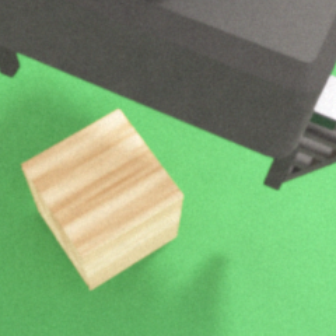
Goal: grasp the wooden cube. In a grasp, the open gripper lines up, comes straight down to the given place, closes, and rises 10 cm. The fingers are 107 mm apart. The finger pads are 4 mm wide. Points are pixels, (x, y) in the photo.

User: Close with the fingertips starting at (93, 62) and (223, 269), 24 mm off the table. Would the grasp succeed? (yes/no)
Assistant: no
